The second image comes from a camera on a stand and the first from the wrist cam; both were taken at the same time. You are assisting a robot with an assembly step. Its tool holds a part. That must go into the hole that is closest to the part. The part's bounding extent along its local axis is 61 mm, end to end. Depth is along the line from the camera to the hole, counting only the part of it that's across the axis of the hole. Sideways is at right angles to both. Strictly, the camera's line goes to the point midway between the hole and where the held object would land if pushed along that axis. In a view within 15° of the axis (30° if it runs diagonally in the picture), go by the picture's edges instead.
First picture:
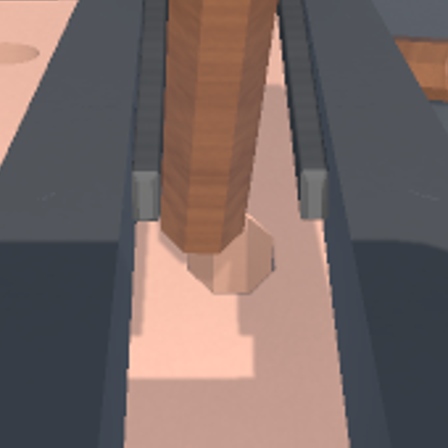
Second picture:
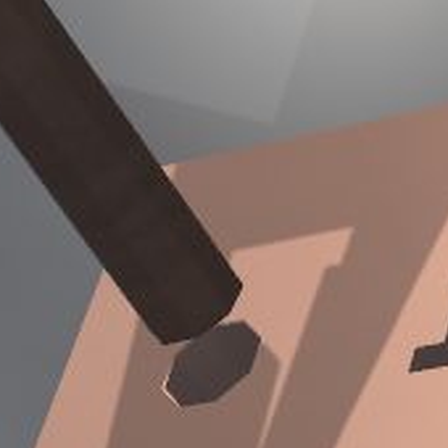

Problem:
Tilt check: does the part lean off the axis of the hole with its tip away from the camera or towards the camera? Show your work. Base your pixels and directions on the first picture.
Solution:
Tip at [201, 215]
30 mm back along its center line: [212, 91]
If it were straight, that would be at [198, 55]
The difference has a component of 33.6 px towards the camera
At about 7.68 px/mm, that's 33.6 / 7.68 = 4.4 mm
Its tail end leans asin(4.4 / 30) = 8° that way, so its tip points away from the camera
Final answer: Away
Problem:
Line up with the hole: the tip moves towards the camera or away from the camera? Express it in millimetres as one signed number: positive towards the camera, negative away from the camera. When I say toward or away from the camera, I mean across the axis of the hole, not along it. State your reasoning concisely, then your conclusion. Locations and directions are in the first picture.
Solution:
The first picture: tip at [201, 215], hole at [230, 252]
The second picture: tip at [198, 311], hole at [211, 363]
Let g be the gap along the axis, d the offset away from the first picture's camera, and s the offset to the right in the first picture
s ≈ -3.5 mm
In the first picture it looks 4.2 mm out along the axis: 0.52 g + 0.86 d + 0.02 s = 4.2
In the second picture it looks 4.8 mm out along the axis: 0.81 g - 0.42 d + 0.41 s = 4.8
Solving: g = 7.8 mm, d = 0.2 mm
Final answer: +0.2
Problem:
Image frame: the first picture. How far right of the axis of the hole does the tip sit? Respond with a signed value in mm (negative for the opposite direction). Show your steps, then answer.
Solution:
Tip at [201, 215], hole at [230, 252]
Gap along the axis ≈ 7.8 mm
Pushed straight in, it lands at [202, 250]
Its miss has a component of 28.6 px left
Scale that way ≈ 8.13 px/mm
Offset = 28.6 / 8.13 = 3.5 mm
Final answer: -3.5
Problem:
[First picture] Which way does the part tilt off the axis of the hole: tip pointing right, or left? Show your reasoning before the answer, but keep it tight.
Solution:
Tip at [201, 215]
30 mm back along its center line: [212, 91]
If it were straight, that would be at [198, 55]
The difference has a component of 14.2 px right
At about 9.61 px/mm, that's 14.2 / 9.61 = 1.5 mm
Its tail end leans asin(1.5 / 30) = 3° that way, so its tip points left
Final answer: Left
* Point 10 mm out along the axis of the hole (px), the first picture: [231, 207]
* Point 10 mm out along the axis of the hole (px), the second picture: [158, 300]
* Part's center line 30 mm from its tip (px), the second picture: [31, 77]
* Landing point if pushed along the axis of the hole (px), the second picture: [239, 360]
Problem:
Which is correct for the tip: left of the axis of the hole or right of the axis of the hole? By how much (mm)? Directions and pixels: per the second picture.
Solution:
Right, 2.3 mm
